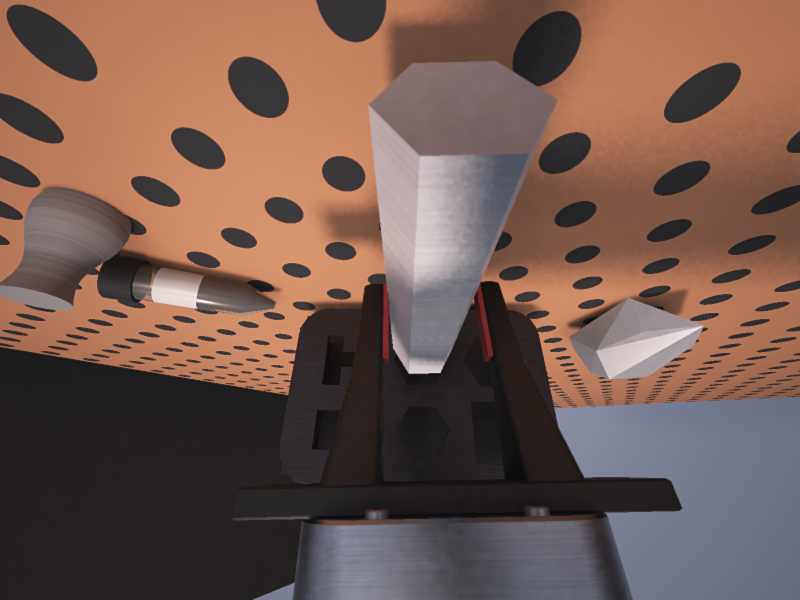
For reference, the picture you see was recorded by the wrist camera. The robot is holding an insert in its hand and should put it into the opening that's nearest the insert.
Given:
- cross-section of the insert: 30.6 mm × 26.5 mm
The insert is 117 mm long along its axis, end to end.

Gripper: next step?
Swing the insert's rear end 2 deg nearer to the camera, pivoting on its tip. Shift the insert 1.5 mm nearer to the camera. Then slide it straight in.
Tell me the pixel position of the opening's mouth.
[421, 360]
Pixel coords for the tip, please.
[423, 347]
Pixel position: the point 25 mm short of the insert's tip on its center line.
[426, 328]
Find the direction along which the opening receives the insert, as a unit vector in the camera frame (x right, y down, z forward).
[0.02, 0.45, 0.89]
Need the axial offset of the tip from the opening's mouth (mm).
18.5
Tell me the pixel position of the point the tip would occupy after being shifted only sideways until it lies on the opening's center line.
[422, 350]
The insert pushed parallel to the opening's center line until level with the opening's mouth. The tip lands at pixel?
[421, 357]
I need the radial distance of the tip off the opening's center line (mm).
1.6
